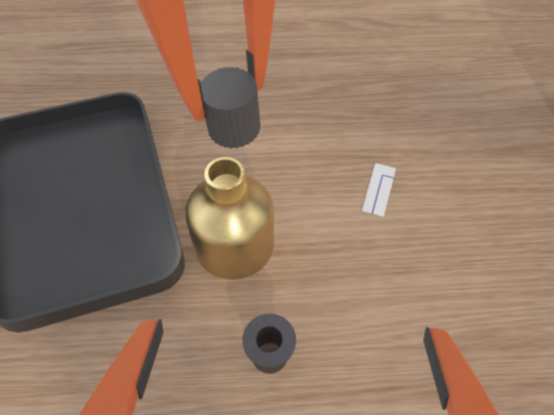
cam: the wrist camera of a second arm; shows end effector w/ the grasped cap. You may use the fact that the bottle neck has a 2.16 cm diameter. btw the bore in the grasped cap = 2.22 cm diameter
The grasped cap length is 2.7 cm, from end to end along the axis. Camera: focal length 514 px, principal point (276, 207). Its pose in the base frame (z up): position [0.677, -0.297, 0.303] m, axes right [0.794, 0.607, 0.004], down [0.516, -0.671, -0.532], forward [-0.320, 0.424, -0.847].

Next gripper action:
Swing the grasped cap's upper end 2 degrees right, pivoting on its lower end. Shift the grasped cap 8 mm left and 4 mm toward the camera. Then slide it straight on.
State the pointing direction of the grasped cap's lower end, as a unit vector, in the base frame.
[0.01, 0.04, -1.00]
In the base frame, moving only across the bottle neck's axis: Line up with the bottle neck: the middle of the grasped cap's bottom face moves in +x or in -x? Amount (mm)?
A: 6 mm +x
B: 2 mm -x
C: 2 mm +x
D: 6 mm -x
B
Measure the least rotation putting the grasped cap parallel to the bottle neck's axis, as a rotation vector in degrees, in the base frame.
[-2, 1, 0]
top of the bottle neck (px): (224, 172)
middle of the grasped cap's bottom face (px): (234, 127)
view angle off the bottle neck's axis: 36 degrees
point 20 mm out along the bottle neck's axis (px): (221, 148)
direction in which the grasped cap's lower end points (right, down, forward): [0.03, 0.51, 0.86]
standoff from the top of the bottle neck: 30 mm
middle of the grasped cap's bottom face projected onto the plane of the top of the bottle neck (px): (237, 164)
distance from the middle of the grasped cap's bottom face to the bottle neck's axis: 9 mm
